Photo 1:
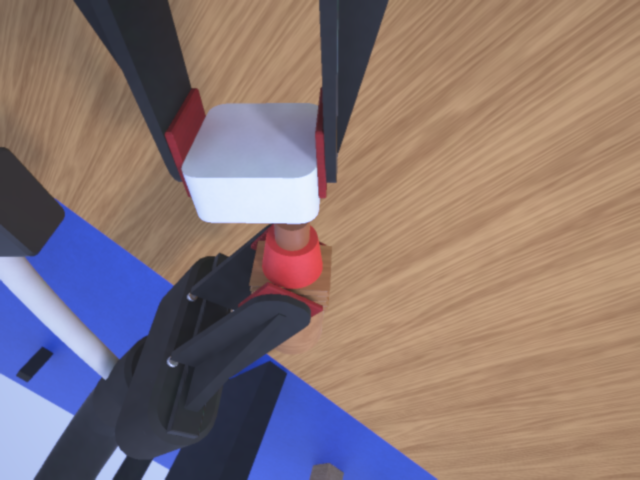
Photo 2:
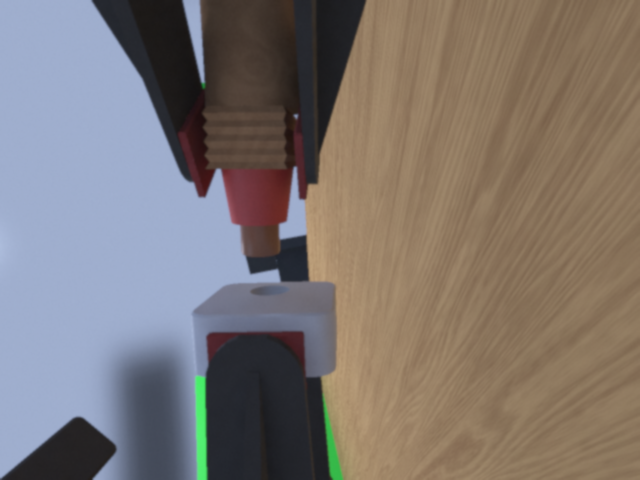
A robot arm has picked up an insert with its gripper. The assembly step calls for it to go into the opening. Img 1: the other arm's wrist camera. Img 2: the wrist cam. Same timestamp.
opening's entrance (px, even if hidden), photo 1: (285, 185)
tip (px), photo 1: (292, 217)
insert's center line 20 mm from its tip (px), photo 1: (292, 256)
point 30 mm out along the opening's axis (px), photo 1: (293, 250)
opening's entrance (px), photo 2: (269, 290)
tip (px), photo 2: (260, 252)
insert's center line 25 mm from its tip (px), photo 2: (257, 168)
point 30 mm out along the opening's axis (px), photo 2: (264, 190)
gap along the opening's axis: 11.4 mm
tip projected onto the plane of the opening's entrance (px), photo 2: (262, 289)
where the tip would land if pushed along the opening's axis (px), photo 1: (288, 190)

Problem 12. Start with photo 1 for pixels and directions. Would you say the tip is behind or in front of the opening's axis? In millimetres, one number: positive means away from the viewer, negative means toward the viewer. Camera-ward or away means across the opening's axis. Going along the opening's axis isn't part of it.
-2.6

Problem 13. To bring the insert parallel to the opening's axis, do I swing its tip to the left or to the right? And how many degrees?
left, 4.5°

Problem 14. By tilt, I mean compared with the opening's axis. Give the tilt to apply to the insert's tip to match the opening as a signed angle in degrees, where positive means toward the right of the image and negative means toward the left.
-4.5°

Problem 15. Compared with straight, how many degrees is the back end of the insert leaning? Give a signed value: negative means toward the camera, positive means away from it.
+3.2°

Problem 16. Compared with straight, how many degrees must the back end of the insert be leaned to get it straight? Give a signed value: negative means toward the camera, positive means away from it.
-3.2°
